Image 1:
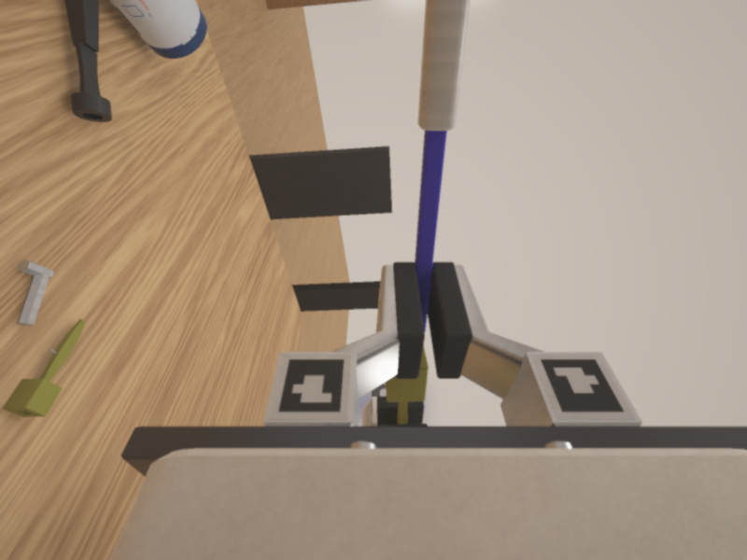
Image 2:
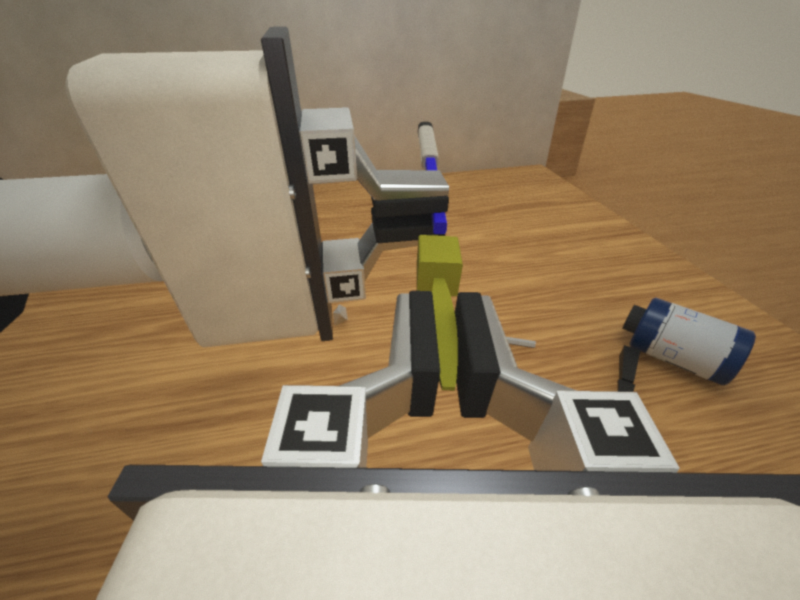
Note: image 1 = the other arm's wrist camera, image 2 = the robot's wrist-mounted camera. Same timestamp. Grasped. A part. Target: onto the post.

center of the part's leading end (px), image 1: (405, 354)
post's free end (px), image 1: (417, 328)
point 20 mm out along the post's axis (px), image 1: (413, 368)
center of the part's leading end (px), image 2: (436, 252)
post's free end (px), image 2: (440, 228)
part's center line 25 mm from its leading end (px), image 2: (440, 296)
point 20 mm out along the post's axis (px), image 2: (445, 259)
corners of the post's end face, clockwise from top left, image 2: (434, 222), (447, 222), (446, 234), (433, 233)
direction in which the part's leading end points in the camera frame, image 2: [0.02, -0.66, 0.75]
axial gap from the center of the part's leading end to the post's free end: 10.6 mm
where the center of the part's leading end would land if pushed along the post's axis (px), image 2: (434, 236)
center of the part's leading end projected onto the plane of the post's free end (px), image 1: (407, 331)
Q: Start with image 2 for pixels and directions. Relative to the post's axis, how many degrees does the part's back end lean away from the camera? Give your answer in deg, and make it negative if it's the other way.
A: -1
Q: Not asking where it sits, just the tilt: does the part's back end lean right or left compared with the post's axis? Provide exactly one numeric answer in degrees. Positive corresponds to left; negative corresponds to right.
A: 1
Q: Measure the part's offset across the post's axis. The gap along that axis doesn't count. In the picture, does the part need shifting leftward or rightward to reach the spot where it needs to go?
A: It needs shifting rightward.
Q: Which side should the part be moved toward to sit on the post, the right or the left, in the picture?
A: right
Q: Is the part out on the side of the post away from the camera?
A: Yes
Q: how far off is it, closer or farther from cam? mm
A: farther, 3.2 mm
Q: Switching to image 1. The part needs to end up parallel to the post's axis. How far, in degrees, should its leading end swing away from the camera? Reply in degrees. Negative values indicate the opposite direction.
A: -1
